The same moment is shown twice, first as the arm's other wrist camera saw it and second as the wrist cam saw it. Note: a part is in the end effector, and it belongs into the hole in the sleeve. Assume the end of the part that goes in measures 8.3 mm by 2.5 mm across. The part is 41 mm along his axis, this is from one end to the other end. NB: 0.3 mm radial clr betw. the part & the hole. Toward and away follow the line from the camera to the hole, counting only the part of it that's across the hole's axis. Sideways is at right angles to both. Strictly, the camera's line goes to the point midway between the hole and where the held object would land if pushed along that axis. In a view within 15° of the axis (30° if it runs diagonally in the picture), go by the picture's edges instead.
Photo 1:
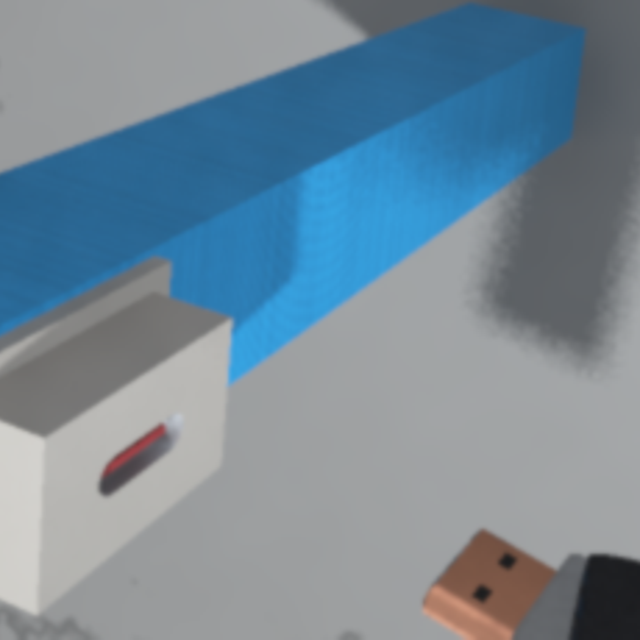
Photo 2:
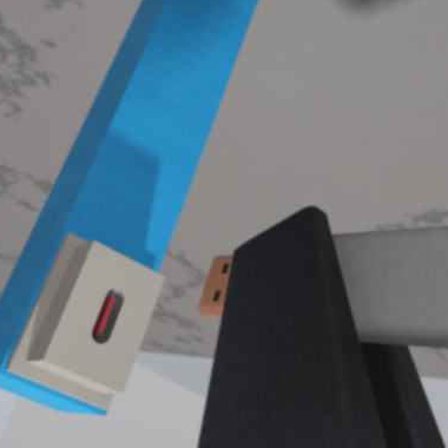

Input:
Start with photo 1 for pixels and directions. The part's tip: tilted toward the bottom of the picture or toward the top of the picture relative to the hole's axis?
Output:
up
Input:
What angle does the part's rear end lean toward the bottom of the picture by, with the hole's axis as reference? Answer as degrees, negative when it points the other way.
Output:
8
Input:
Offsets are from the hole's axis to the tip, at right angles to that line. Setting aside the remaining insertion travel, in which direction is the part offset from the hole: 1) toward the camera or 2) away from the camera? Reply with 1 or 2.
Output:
2
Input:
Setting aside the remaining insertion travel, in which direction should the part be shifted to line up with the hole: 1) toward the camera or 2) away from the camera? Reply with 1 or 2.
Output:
1
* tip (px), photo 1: (452, 567)
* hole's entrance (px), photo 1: (143, 453)
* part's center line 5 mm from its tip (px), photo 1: (511, 602)
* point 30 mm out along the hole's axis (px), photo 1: (497, 589)
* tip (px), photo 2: (211, 285)
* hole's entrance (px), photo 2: (108, 315)
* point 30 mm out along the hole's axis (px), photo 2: (210, 296)
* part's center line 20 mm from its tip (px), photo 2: (327, 285)
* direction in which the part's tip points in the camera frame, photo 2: [-0.64, 0.13, 0.75]
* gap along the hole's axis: 25.2 mm
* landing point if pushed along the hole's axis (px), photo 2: (127, 303)
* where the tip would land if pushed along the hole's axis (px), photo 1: (168, 459)
